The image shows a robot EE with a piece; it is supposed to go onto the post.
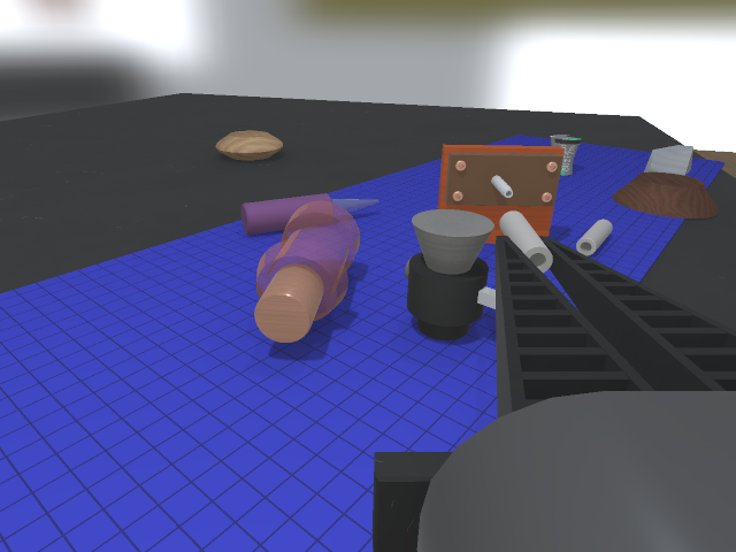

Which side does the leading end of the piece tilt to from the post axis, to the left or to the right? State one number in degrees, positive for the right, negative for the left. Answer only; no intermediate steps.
2.9
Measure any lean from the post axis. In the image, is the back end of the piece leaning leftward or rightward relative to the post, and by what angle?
Leftward, 2.9°
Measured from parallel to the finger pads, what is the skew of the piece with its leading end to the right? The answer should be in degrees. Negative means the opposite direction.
3.7
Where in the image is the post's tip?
(508,193)
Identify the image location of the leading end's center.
(511,222)
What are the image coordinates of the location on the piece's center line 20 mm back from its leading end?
(523,240)
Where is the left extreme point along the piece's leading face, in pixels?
(499,222)
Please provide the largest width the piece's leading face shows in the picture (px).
26 px
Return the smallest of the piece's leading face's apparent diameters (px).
23 px
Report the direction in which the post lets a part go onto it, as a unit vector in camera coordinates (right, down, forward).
[-0.01, -0.42, 0.91]
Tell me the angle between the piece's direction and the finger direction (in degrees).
3.7°
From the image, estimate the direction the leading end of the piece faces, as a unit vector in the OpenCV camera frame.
[0.04, -0.42, 0.91]
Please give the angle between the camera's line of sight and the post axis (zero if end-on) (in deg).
23.0°
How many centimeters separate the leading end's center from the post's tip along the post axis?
4.1 cm
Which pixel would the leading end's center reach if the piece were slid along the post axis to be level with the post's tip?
(489,194)
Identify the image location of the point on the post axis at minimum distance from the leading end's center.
(534,221)
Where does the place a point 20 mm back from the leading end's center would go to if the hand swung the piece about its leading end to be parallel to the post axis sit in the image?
(526,240)
